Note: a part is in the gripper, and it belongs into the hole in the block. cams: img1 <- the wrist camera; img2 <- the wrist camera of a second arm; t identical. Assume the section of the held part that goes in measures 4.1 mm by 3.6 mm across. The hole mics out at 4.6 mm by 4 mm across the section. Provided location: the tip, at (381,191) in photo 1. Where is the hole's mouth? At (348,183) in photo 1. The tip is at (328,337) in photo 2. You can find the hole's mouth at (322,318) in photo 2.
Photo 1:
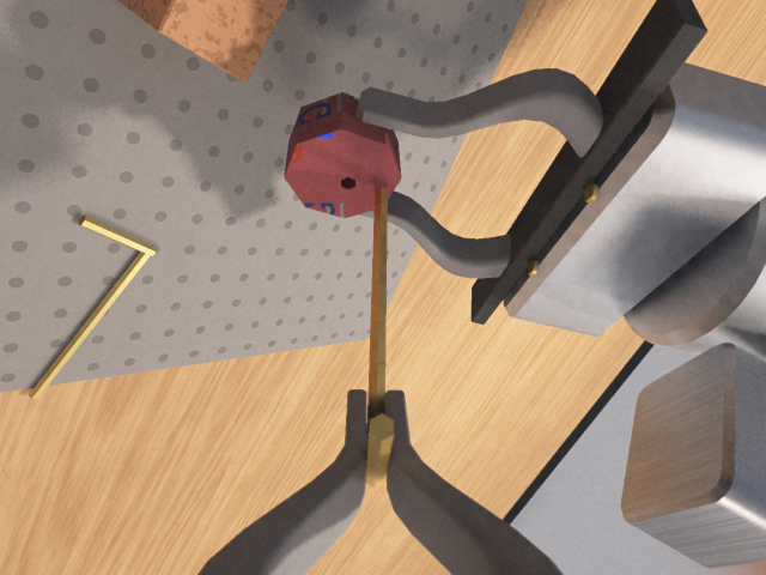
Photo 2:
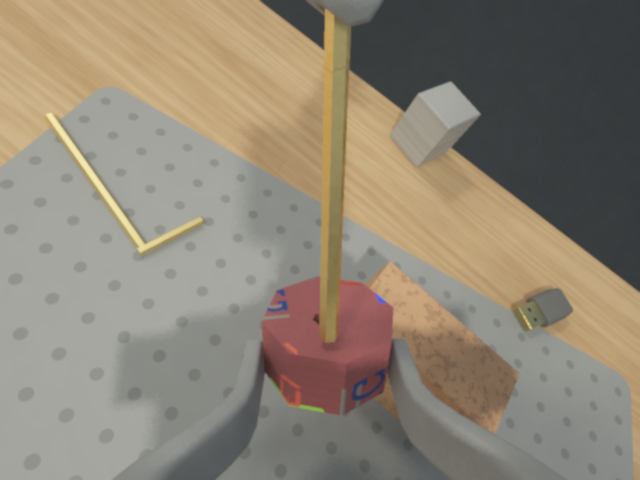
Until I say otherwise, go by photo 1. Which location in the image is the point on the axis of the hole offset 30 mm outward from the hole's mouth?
(346,268)
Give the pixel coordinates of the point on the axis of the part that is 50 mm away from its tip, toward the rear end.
(377,350)
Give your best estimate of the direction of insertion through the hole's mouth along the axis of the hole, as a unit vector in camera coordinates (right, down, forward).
[-0.03, -0.81, 0.59]
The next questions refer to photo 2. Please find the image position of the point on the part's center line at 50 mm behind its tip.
(335,95)
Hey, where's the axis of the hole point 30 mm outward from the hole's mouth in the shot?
(327,202)
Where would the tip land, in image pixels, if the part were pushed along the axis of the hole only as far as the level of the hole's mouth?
(328,345)
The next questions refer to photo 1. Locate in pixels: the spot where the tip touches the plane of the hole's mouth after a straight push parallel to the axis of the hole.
(380,185)
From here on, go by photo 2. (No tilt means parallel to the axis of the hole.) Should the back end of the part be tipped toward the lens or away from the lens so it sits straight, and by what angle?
Toward the lens, 2°
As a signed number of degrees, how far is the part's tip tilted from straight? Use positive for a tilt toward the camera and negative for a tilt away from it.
+2°
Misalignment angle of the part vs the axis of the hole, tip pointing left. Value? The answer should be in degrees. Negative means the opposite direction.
-1
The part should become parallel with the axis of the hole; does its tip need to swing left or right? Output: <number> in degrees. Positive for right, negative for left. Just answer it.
-1
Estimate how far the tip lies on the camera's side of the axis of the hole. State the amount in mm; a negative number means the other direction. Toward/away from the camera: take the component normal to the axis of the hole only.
9.1
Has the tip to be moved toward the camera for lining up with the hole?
No
